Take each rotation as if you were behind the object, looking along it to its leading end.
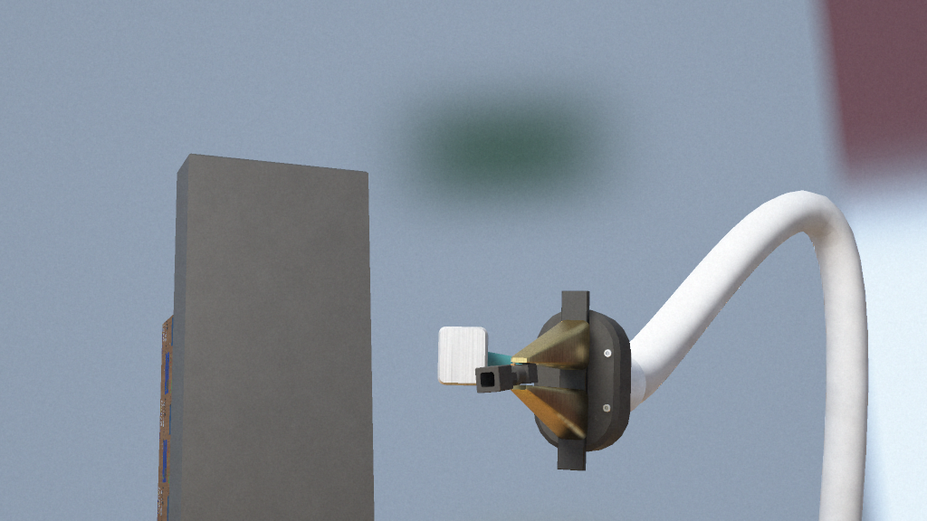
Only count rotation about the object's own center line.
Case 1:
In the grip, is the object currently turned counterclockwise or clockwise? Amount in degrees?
6° clockwise

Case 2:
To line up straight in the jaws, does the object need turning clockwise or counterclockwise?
Counterclockwise
